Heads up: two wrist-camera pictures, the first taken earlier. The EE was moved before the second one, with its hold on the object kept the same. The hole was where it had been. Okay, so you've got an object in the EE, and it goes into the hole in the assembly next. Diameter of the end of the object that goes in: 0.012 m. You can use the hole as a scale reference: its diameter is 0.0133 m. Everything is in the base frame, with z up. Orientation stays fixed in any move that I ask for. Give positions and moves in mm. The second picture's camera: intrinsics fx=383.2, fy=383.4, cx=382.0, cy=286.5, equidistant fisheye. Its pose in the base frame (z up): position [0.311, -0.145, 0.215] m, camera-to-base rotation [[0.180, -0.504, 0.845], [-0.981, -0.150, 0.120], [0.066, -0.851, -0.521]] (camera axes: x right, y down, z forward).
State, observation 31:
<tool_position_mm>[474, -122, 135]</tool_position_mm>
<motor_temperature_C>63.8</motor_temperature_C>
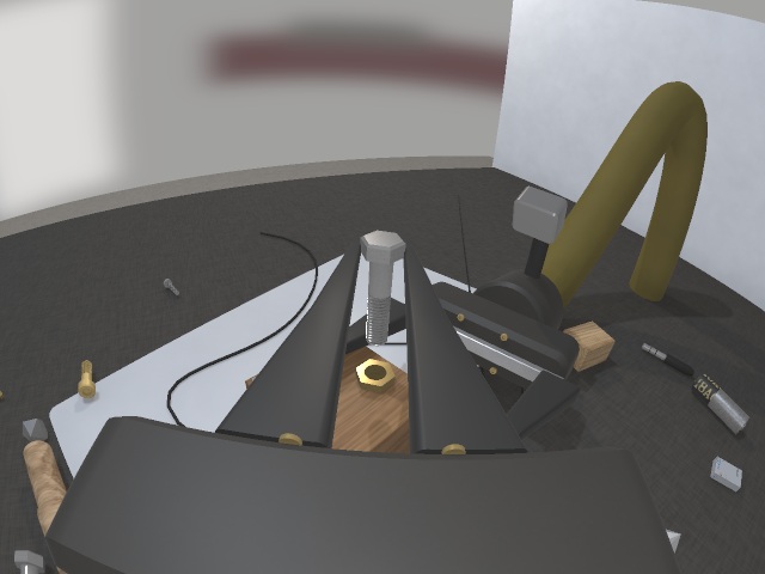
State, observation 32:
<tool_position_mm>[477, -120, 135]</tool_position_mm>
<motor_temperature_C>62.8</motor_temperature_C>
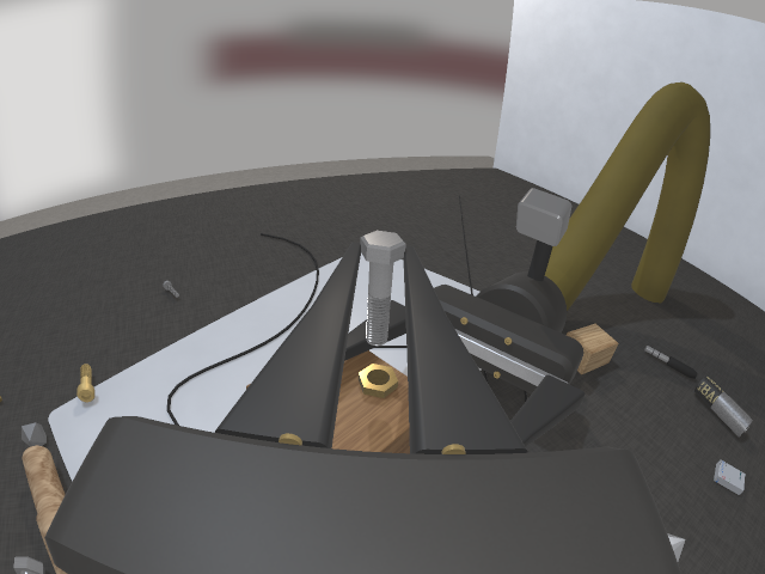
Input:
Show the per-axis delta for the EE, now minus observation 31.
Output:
[3, 2, 0]
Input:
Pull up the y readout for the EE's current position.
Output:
-120
